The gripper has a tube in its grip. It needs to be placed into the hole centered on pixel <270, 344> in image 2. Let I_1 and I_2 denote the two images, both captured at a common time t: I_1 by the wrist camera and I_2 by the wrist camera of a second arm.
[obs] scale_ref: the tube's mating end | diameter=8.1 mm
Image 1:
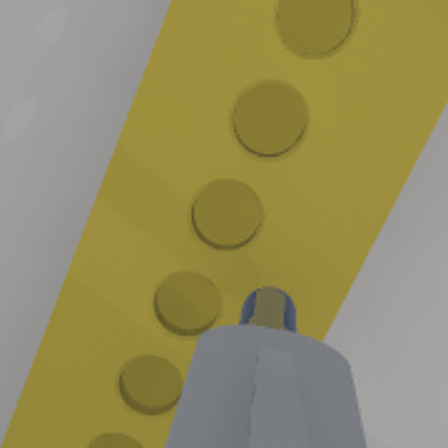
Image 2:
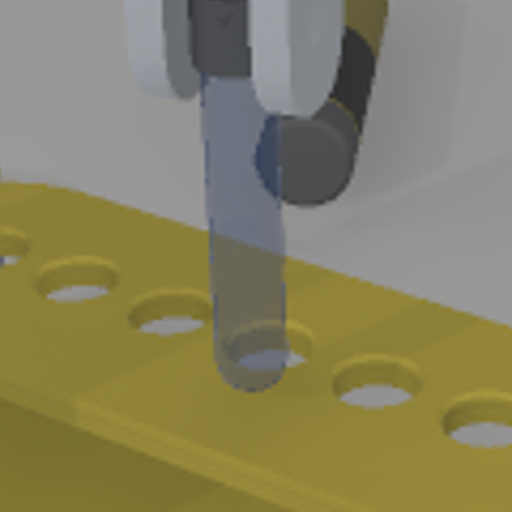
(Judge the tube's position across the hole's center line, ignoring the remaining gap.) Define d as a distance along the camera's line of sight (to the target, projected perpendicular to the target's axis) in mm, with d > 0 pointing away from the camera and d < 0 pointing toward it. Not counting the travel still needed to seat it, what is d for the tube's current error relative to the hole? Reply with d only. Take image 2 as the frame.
-12.7
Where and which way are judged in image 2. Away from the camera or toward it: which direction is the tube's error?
Toward the camera.
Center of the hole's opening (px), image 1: (185, 306)
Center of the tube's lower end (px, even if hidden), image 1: (269, 306)
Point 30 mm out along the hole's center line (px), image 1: (158, 380)
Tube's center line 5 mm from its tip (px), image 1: (268, 316)
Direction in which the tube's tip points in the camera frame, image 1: [0.10, -0.35, 0.93]
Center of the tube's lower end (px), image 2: (252, 386)
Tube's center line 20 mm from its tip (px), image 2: (245, 230)
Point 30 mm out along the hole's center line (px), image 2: (260, 115)
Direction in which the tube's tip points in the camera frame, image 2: [-0.01, 0.90, 0.44]
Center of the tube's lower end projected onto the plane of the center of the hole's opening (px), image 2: (253, 402)
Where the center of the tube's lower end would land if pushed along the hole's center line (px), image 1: (269, 302)
